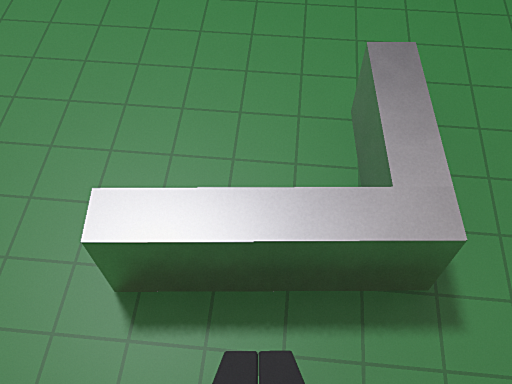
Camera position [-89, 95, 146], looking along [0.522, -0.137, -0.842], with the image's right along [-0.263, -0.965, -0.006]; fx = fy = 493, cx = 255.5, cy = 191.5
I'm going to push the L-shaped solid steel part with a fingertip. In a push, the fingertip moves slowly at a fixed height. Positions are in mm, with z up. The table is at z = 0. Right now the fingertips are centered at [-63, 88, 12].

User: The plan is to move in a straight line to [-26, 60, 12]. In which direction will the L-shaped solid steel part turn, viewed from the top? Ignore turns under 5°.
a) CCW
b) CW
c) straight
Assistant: c

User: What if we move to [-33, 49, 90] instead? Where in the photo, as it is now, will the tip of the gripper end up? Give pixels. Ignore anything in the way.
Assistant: [432, 34]

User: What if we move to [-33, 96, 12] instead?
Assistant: [204, 282]

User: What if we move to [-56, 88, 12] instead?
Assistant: [251, 355]

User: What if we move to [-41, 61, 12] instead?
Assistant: [328, 280]
